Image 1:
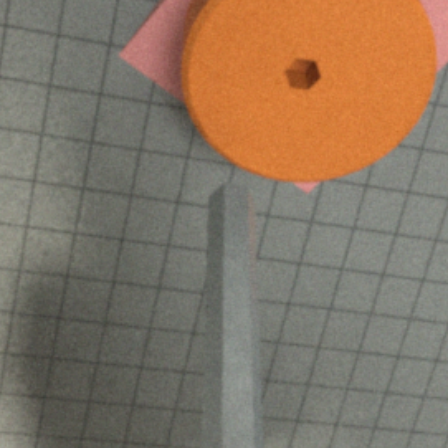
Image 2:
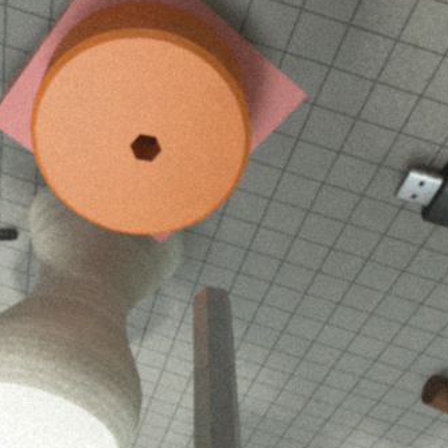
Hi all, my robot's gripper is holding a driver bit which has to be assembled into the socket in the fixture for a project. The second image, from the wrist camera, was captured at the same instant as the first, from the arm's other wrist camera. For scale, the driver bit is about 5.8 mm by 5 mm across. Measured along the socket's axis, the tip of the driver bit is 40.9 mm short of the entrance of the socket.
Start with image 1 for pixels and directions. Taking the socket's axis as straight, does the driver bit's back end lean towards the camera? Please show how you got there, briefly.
If it were straight, the driver bit would be seen about 34° from end-on
It's seen about 37° from end-on
Its back end leans 37 - 34 = 3° away from the camera, so its leading end points towards the camera
Answer: No
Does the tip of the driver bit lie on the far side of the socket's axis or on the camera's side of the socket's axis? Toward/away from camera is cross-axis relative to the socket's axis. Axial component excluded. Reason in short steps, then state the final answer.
Image 1: leading end at [231, 198], socket at [302, 74]
Image 2: leading end at [212, 299], socket at [145, 148]
Let g be the gap along the axis, d the offset away from image 1's camera, and s the offset to the right in image 1
s ≈ -11.7 mm
In image 1 it looks 13.3 mm out along the axis: 0.45 g + 0.89 d + 0.07 s = 13.3
In image 2 it looks 20.3 mm out along the axis: 0.46 g - 0.86 d + 0.24 s = 20.3
Solving: g = 41.1 mm, d = -4.9 mm
Answer: Camera's side
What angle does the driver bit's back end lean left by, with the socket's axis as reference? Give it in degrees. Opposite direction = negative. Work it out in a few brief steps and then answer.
Leading end at [231, 198]
30 mm back along its center line: [232, 379]
If it were straight, that would be at [237, 369]
The difference has a component of 6.8 px left
At about 10.15 px/mm, that's 6.8 / 10.15 = 0.7 mm
Its back end leans asin(0.7 / 30) = 1° that way, so its leading end points right
Answer: 1
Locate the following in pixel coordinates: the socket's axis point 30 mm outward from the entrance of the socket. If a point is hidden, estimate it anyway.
[320, 174]
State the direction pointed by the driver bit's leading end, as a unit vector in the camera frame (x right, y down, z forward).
[0.03, -0.62, 0.78]
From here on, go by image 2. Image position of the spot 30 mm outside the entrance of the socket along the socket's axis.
[134, 238]
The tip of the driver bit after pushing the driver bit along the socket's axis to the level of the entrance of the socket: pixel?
[211, 165]
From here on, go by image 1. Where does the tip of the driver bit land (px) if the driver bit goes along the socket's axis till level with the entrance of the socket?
[226, 54]
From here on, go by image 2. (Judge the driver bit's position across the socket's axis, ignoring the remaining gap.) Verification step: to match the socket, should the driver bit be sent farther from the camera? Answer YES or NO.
NO
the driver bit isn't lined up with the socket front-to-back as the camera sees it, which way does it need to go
forward, toward the camera
